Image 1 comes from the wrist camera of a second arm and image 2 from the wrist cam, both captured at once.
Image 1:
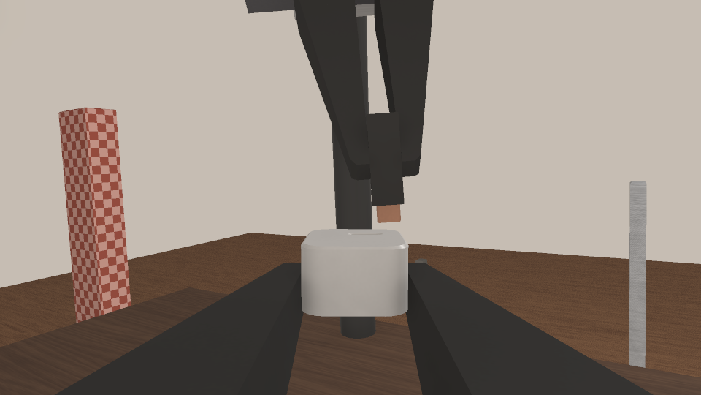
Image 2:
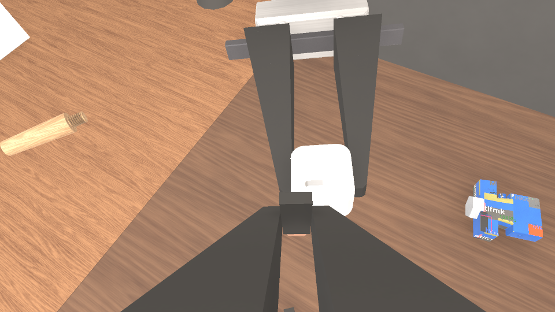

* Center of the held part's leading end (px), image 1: [389, 221]
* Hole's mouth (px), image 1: [365, 233]
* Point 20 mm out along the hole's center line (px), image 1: [365, 158]
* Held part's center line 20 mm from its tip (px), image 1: [384, 158]
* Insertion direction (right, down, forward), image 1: [0.00, 1.00, 0.07]
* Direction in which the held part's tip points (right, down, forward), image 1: [0.07, 1.00, 0.06]
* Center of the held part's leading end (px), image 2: [296, 233]
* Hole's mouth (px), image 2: [315, 183]
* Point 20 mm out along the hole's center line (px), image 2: [313, 158]
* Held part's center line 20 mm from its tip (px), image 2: [296, 214]
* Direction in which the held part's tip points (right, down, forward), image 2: [0.05, 0.51, 0.86]
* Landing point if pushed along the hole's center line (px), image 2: [296, 233]
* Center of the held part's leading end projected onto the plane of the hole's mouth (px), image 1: [389, 223]
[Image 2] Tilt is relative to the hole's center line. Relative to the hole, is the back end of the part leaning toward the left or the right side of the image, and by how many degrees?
Toward the right side, 4 degrees
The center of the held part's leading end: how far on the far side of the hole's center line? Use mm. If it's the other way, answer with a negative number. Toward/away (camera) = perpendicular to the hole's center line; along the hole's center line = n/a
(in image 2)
-20.2
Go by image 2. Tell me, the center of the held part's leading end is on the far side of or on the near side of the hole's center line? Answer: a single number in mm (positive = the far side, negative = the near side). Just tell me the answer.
-20.2
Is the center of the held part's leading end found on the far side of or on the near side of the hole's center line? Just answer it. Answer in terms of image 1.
Far side
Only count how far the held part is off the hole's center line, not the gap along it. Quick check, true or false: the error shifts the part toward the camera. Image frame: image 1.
False
